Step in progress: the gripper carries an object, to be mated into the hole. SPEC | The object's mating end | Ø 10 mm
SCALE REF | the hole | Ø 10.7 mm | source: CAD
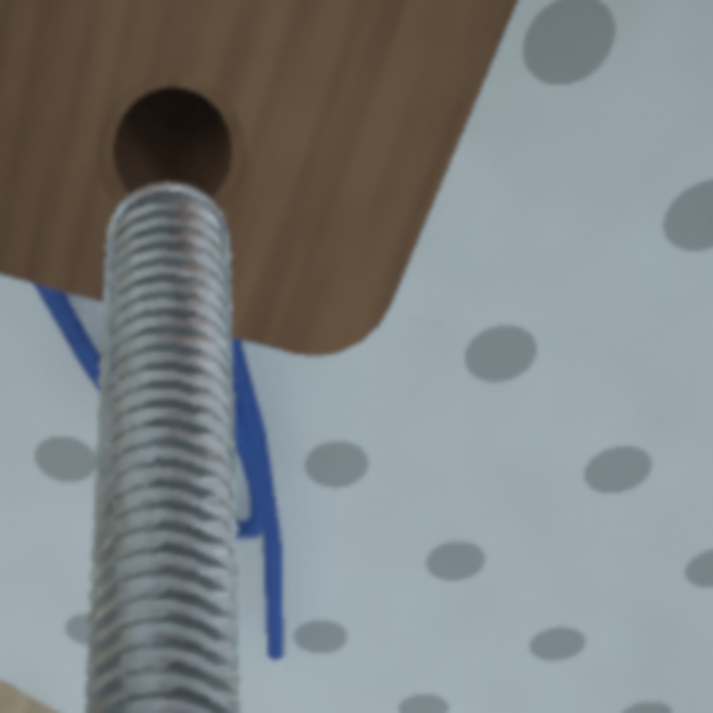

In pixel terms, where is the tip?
[168, 235]

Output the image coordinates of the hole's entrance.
[172, 158]

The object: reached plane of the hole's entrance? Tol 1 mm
No

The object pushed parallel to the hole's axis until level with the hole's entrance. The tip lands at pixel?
[171, 156]

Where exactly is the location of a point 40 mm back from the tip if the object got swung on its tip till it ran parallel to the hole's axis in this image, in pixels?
[156, 525]

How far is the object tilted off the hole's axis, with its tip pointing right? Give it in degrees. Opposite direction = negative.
-1

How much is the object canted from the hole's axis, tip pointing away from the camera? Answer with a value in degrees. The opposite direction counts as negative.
-12

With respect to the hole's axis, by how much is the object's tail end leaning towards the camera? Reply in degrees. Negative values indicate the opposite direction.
-12

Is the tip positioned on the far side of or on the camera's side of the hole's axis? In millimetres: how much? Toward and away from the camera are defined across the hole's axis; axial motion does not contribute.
Camera's side, 0.2 mm
